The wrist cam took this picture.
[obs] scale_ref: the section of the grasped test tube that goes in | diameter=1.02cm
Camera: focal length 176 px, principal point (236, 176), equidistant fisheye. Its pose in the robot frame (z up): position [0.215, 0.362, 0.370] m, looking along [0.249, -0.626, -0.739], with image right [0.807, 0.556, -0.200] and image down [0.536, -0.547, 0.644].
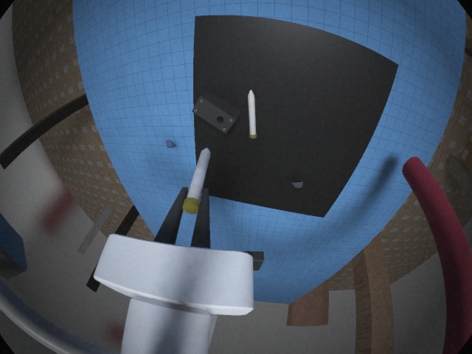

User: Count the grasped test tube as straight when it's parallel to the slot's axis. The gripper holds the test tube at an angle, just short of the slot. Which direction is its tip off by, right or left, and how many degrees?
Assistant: Left, 10 degrees

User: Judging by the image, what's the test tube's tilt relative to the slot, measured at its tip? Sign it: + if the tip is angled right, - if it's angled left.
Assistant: -10°

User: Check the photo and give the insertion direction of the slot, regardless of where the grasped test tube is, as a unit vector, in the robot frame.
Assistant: [0.00, 0.00, -1.00]

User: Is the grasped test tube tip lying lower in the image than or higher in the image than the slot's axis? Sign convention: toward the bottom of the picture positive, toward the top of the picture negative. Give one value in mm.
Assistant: -2

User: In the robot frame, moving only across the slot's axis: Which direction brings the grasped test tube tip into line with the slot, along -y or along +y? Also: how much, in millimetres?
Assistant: 7 mm -y

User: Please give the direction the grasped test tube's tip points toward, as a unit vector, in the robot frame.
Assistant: [-0.15, -0.09, -0.99]

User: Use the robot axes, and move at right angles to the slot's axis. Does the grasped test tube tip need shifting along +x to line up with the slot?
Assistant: No

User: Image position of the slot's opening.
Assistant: (220, 119)

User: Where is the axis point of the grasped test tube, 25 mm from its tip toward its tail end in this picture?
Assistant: (203, 162)

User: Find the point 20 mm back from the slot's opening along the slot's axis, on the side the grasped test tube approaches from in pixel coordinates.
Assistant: (216, 125)

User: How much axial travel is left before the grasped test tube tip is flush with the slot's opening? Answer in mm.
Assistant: Unclear at this size: roughly 63 to 90 mm. A closer look would help.

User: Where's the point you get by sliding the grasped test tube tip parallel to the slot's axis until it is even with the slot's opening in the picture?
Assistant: (226, 119)

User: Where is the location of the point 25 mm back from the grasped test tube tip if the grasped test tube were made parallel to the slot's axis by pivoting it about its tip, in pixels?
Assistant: (198, 162)
